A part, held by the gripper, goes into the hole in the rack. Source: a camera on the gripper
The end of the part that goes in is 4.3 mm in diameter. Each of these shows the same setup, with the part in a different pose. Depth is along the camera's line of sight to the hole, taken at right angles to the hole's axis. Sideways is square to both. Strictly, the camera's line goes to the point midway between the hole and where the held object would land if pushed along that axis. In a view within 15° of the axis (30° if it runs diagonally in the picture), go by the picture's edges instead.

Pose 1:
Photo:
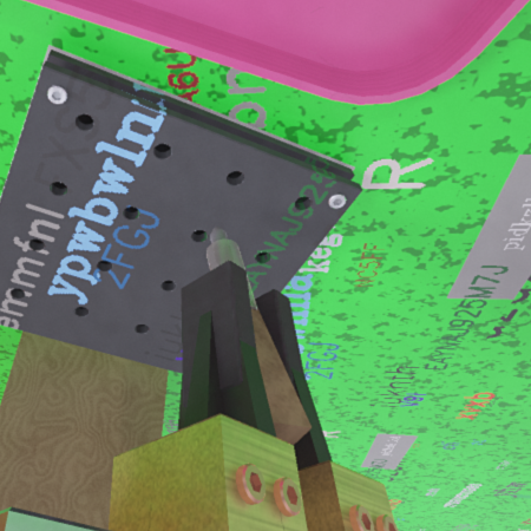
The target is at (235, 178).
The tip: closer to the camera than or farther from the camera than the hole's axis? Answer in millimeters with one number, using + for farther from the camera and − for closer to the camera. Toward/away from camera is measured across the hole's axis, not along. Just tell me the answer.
5
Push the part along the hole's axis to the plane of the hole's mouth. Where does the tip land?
(212, 196)
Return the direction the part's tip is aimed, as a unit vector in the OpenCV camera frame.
[-0.10, -0.59, 0.80]
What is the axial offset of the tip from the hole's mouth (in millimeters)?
15

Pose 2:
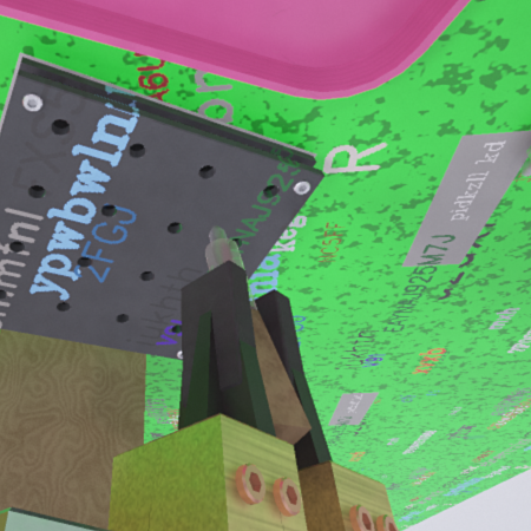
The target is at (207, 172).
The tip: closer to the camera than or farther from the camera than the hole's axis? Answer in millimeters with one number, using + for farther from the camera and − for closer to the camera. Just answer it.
2
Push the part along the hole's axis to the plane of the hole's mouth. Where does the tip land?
(202, 178)
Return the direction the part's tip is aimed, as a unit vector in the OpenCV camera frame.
[-0.11, -0.60, 0.79]
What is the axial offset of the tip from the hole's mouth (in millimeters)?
22

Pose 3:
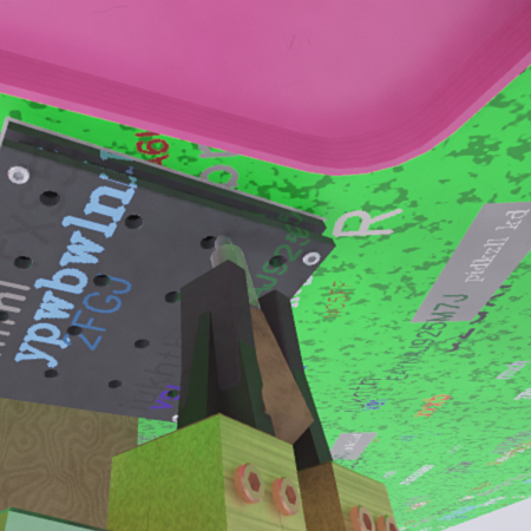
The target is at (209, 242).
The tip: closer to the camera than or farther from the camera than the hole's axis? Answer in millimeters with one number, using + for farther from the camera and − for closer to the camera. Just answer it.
-2
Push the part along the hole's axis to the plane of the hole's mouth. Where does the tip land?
(220, 234)
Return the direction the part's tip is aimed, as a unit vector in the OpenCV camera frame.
[-0.07, -0.52, 0.85]
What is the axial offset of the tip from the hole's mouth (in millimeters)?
1

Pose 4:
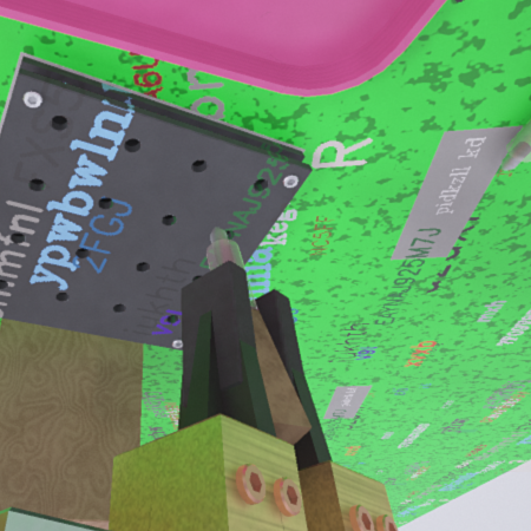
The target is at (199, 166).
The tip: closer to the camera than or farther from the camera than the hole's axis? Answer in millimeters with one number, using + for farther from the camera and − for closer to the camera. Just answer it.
0
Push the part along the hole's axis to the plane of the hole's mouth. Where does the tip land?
(199, 166)
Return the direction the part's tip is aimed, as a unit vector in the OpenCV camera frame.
[-0.10, -0.59, 0.80]
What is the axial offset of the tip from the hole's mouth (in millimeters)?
29

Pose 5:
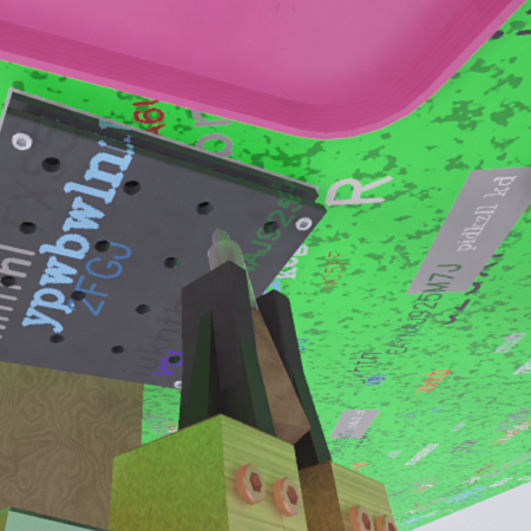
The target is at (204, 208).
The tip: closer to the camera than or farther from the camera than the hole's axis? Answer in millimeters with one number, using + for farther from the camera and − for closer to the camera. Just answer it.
-2
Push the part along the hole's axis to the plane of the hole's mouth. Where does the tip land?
(211, 202)
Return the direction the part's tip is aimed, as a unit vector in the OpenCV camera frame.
[-0.09, -0.58, 0.81]
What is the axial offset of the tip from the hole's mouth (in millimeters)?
12

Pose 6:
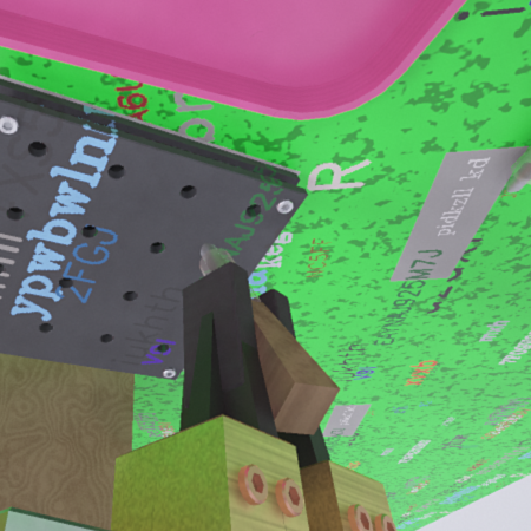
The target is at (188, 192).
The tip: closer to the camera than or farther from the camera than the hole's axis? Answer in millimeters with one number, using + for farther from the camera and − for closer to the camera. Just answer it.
5
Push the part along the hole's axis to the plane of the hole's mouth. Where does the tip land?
(194, 203)
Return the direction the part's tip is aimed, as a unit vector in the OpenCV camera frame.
[-0.23, -0.38, 0.89]
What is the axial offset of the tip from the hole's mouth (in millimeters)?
18

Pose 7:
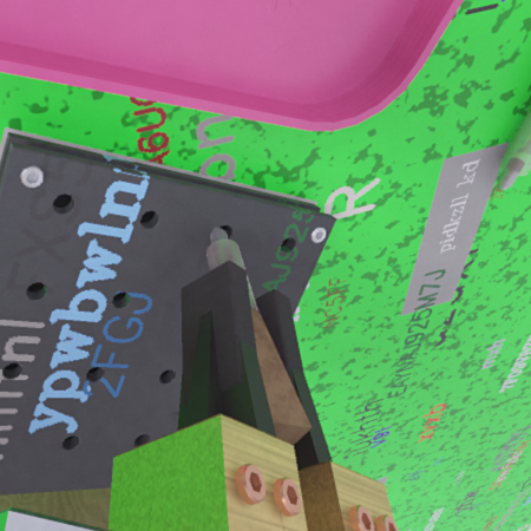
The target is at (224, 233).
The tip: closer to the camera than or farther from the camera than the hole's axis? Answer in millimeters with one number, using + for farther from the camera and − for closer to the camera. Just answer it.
-3
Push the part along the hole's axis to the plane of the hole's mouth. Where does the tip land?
(215, 228)
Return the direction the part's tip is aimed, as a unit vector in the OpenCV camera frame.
[-0.10, -0.59, 0.80]
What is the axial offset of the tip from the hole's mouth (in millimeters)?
1

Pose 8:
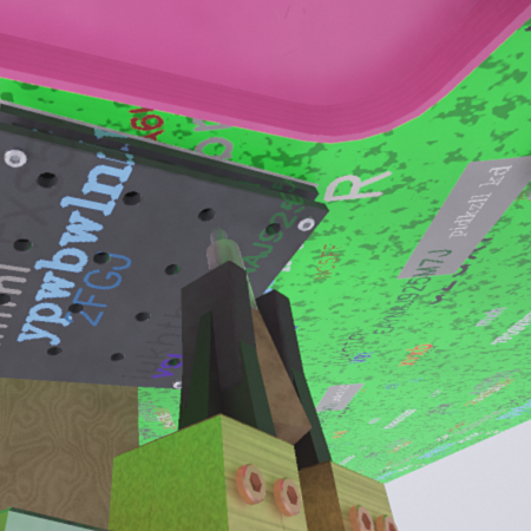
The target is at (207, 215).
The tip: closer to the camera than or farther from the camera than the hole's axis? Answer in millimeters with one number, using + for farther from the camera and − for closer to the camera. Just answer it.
-1
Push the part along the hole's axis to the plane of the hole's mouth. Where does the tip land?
(210, 212)
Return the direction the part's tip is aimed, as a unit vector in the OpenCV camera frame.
[-0.10, -0.59, 0.80]
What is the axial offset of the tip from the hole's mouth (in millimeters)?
7
